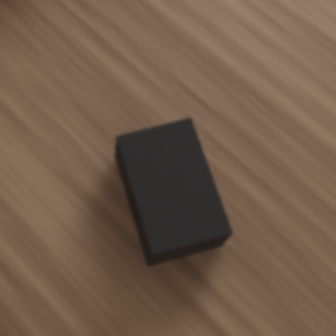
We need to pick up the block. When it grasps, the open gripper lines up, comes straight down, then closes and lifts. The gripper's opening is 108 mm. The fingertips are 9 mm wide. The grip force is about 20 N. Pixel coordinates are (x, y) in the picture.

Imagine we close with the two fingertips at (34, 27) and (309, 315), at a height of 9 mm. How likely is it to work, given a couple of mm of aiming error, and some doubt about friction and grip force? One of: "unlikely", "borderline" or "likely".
borderline
